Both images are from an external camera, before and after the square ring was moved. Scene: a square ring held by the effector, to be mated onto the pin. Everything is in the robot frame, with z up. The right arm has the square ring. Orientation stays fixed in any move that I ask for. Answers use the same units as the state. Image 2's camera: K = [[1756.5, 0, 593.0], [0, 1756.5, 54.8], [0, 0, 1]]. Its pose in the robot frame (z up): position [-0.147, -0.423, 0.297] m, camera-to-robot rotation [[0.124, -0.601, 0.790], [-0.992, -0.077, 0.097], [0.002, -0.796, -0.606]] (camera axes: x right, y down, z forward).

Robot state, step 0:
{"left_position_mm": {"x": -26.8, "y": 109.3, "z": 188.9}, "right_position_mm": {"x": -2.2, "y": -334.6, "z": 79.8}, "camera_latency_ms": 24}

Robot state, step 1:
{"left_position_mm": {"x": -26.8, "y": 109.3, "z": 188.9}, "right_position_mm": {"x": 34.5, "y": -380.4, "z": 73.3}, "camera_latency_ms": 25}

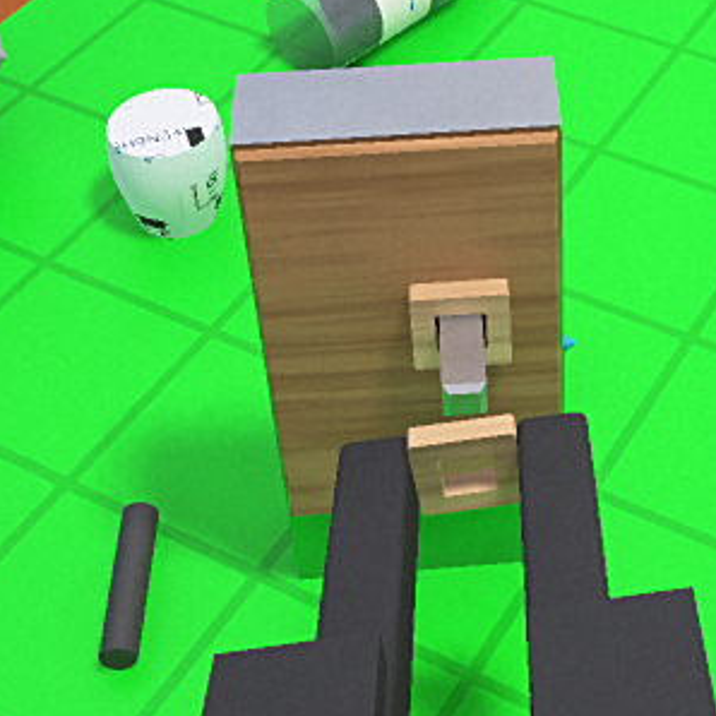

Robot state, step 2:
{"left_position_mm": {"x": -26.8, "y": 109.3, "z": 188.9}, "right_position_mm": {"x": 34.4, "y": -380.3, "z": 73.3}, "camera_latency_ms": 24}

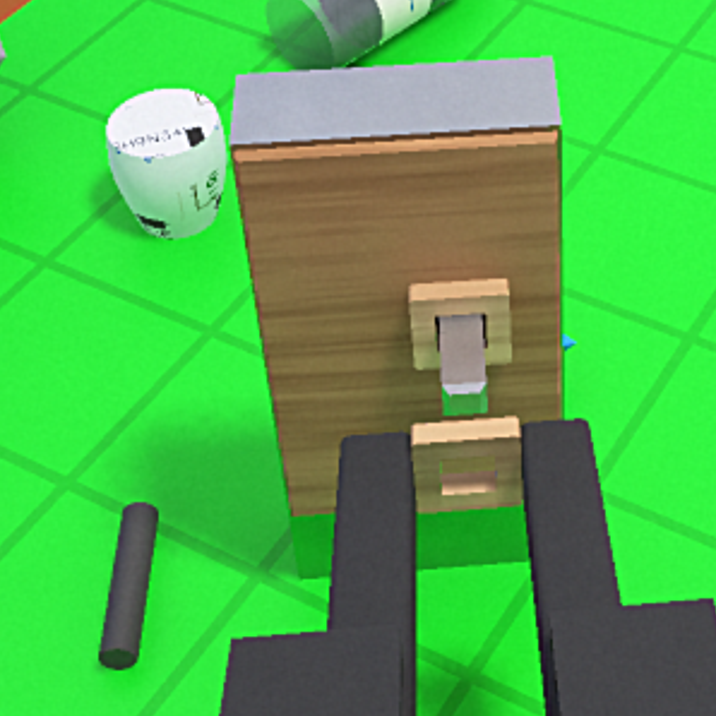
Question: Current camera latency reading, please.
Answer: 24 ms
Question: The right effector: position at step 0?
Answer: {"x": -2.2, "y": -334.6, "z": 79.8}
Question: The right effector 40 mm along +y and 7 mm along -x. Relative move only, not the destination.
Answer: {"x": -7.0, "y": 40.0, "z": 0.0}
